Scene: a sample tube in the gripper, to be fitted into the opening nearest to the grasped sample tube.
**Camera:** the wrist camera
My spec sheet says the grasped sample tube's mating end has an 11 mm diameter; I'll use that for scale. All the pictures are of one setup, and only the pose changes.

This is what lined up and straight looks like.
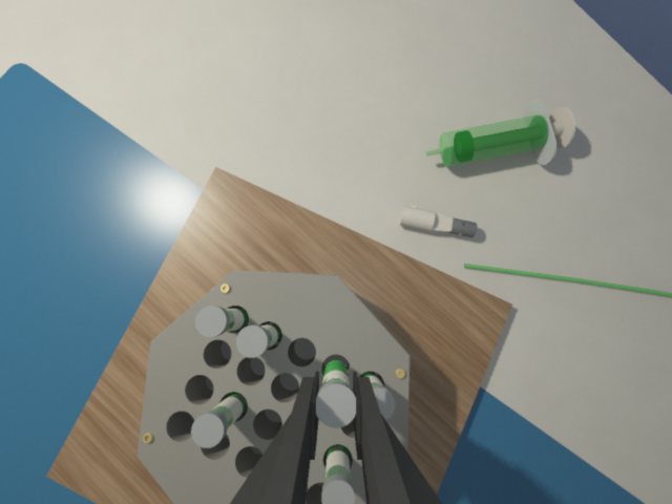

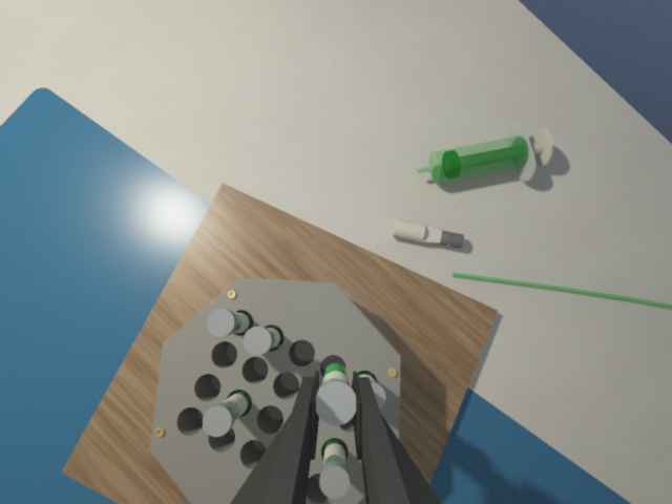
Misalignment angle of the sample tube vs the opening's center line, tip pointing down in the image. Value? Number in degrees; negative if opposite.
0

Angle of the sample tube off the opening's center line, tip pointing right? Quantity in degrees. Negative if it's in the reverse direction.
0
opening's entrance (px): (333, 368)
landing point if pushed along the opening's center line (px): (335, 368)
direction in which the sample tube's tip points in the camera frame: [0.00, 0.18, 0.98]

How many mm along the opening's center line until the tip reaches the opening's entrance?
Can't tell exactly from nearly end-on: probably 11 to 35 mm. A side view would help.

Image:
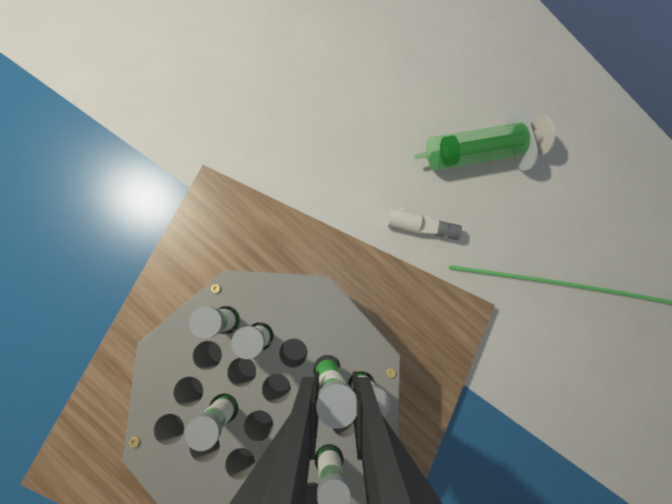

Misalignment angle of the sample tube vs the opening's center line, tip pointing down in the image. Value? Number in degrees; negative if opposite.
0

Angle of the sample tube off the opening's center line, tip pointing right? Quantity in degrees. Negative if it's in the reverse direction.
0
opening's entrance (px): (327, 369)
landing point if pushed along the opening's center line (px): (326, 368)
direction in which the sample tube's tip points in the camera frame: [-0.07, 0.15, 0.99]

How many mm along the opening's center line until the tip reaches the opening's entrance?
Can't tell exactly from nearly end-on: probably 0 to 17 mm. A side view would help.

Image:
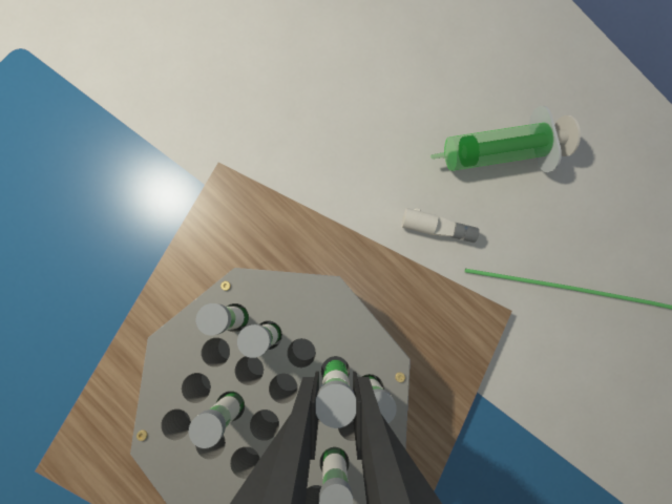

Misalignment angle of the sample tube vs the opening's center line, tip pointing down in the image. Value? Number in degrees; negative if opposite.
0

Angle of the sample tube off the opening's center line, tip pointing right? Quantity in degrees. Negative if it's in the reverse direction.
1
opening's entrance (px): (335, 370)
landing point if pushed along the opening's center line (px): (335, 369)
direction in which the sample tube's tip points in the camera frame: [0.00, 0.15, 0.99]

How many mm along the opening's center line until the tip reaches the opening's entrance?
Can't tell exactly from nearly end-on: probably 0 to 14 mm. A side view would help.

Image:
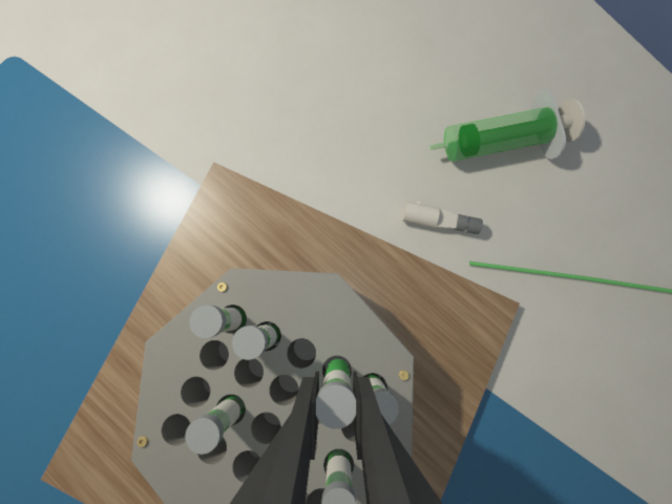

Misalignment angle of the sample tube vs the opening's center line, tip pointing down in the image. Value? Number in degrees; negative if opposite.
0

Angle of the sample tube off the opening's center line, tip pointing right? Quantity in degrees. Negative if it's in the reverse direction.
0
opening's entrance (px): (336, 370)
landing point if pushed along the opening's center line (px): (338, 370)
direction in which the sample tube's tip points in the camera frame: [0.02, 0.14, 0.99]

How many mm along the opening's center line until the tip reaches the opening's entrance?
Can't tell exactly from nearly end-on: probably 0 to 8 mm. A side view would help.

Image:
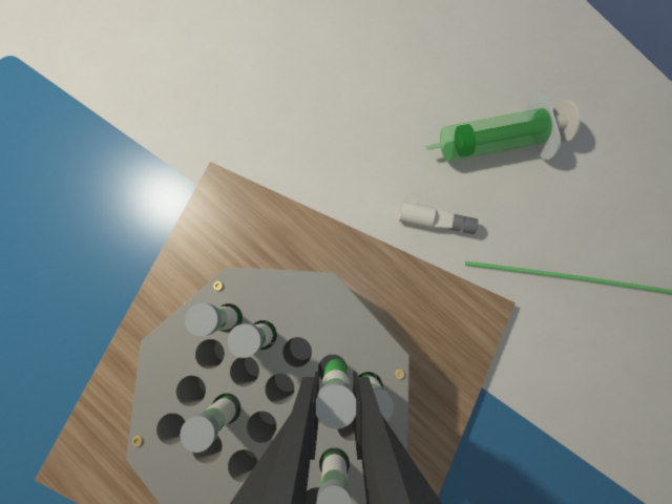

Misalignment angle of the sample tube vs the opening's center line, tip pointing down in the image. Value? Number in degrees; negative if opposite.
-1

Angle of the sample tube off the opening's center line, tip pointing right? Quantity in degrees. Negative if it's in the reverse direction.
0
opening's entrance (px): (332, 369)
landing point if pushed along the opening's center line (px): (335, 370)
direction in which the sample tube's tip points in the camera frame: [0.00, 0.14, 0.99]

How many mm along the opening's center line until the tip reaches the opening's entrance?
Can't tell exactly from nearly end-on: probably 0 to 8 mm. A side view would help.

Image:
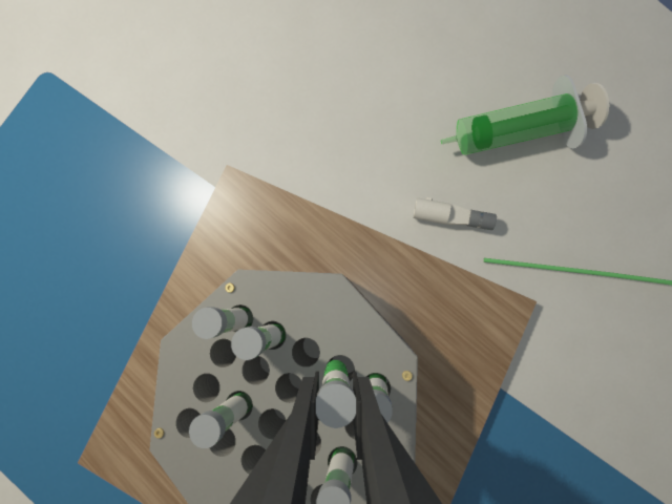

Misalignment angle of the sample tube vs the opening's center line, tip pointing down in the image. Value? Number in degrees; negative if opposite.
2

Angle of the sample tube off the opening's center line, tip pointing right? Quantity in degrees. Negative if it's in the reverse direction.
-6
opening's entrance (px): (340, 369)
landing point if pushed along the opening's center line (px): (336, 370)
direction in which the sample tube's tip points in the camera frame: [0.00, 0.15, 0.99]

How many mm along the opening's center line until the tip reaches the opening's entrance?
Can't tell exactly from nearly end-on: probably 0 to 11 mm. A side view would help.

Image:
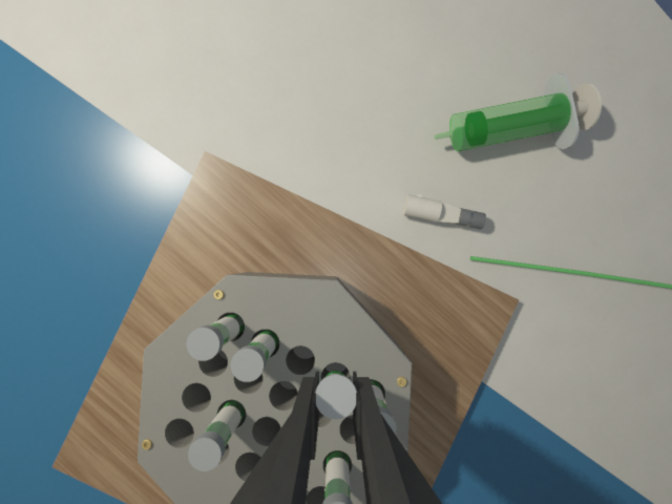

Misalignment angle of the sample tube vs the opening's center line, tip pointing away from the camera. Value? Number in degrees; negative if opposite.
14

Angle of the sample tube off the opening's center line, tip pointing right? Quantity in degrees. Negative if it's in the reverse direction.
0
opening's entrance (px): (335, 377)
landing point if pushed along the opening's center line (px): (335, 380)
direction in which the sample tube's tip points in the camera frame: [0.00, 0.26, 0.97]
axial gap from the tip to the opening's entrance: 3.2 mm
